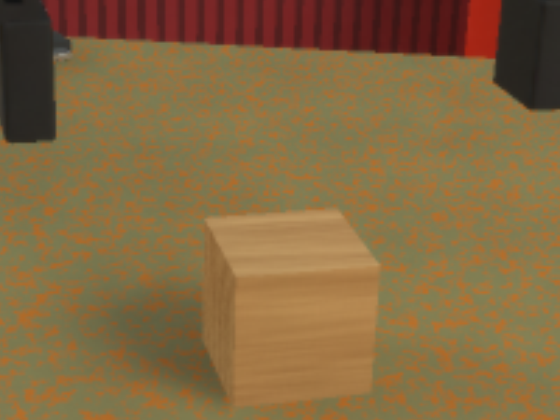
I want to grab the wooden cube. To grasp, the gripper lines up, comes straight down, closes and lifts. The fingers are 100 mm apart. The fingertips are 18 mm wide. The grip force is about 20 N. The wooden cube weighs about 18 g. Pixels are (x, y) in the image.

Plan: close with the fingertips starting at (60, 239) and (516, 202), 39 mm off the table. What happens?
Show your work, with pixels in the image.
Way in: clear.
Between the pads: nothing. They close 8 mm short of it.
Answer: The fingers miss it, and close on air.
